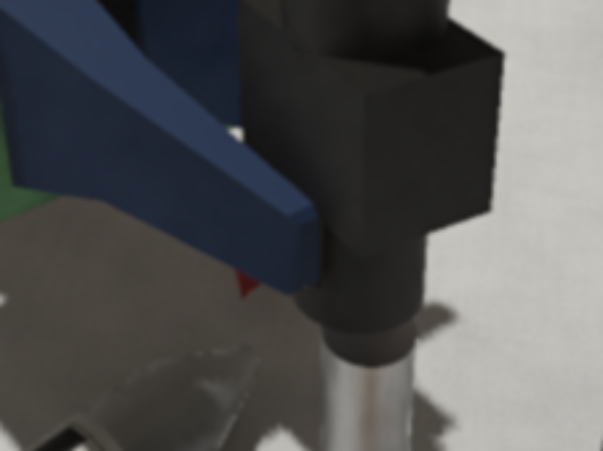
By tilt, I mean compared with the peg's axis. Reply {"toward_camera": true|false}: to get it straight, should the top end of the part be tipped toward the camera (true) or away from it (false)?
{"toward_camera": true}

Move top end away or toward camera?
toward

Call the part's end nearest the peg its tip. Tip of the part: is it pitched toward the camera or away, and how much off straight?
Toward, 7°

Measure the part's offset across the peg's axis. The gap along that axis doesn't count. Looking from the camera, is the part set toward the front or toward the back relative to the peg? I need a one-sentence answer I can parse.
It is set toward the front.

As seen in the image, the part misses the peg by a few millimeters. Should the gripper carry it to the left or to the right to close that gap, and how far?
To the right, 2 mm
